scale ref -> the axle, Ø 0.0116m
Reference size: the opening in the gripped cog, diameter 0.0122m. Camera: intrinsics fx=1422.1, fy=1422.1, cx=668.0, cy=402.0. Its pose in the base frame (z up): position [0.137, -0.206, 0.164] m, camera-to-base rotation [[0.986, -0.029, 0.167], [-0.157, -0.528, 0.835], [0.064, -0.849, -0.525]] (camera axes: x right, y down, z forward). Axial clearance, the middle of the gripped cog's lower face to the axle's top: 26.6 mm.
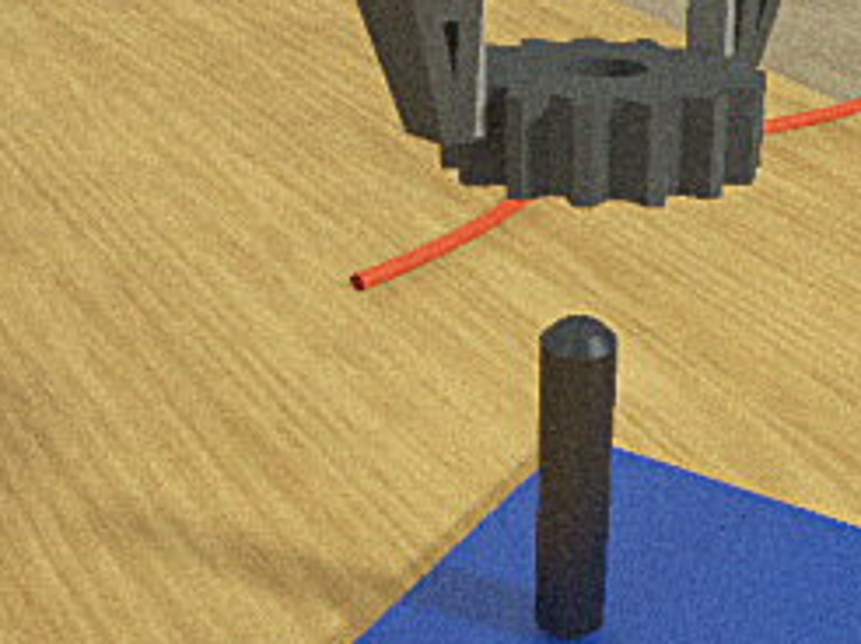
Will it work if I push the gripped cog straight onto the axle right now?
Not yet. Tilt the gripped cog's top 6.9° nearer to the camera, pivoting on its lower end. Shift the gripped cog 2 mm to the left and 2 mm further from the camera. Then push it straight on.

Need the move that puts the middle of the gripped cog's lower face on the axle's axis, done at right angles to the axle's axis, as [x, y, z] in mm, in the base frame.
[-1.8, 2.3, 0.0]

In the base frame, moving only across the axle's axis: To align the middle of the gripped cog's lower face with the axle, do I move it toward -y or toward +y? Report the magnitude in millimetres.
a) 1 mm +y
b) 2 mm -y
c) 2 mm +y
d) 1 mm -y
c

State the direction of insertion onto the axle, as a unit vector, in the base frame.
[0.00, 0.00, -1.00]

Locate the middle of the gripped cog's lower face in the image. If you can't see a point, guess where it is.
(601,161)

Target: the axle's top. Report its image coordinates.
(579,326)

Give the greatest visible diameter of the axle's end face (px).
51

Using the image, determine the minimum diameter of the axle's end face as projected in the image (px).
25

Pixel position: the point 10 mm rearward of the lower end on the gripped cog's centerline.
(602,87)

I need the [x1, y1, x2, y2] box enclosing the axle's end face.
[553, 314, 605, 339]

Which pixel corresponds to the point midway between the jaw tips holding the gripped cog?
(593,107)

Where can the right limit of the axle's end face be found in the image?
(605,327)

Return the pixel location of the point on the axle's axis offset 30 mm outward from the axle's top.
(586,131)

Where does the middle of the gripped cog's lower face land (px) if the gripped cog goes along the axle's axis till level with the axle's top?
(593,334)
